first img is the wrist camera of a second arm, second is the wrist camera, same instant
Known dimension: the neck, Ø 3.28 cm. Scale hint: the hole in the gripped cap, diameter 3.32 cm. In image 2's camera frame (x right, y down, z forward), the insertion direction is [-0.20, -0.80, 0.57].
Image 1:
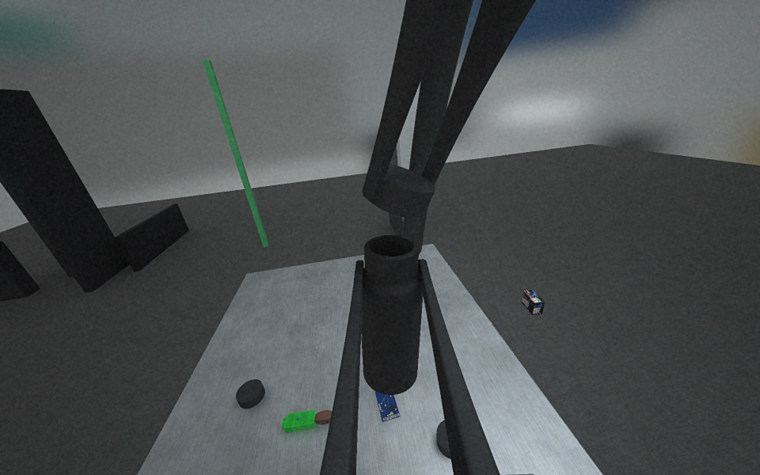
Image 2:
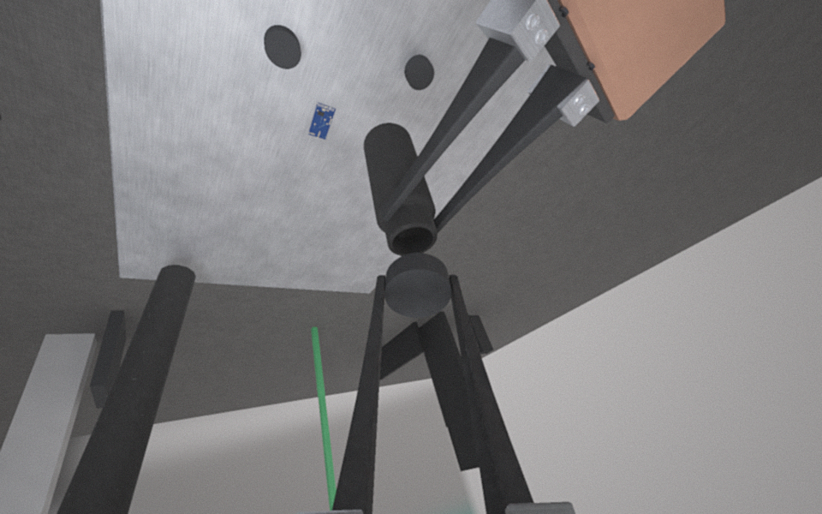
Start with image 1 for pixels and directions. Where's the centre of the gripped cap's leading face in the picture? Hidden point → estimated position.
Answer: (394, 200)
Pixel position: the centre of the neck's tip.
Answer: (391, 245)
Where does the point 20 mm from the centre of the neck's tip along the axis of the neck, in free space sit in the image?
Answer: (391, 213)
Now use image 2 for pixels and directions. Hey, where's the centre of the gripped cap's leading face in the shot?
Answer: (416, 277)
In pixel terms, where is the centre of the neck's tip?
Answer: (412, 241)
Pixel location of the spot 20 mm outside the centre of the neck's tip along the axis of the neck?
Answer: (419, 266)
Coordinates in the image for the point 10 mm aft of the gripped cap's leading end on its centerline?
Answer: (417, 289)
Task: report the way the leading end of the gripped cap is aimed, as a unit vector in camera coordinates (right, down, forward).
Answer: [-0.04, -0.61, 0.79]
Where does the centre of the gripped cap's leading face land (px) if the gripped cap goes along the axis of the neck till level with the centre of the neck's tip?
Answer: (408, 243)
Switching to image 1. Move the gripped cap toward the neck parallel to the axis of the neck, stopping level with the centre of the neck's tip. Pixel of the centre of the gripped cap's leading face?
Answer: (393, 243)
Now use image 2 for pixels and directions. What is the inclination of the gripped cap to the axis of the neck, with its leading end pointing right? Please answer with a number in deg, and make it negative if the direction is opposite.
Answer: +7
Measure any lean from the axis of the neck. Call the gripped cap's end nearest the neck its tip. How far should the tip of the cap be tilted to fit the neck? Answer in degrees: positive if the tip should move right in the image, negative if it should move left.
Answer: -7°
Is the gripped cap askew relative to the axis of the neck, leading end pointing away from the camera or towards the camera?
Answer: away
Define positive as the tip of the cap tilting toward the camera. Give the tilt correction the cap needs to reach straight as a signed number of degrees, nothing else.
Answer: 18
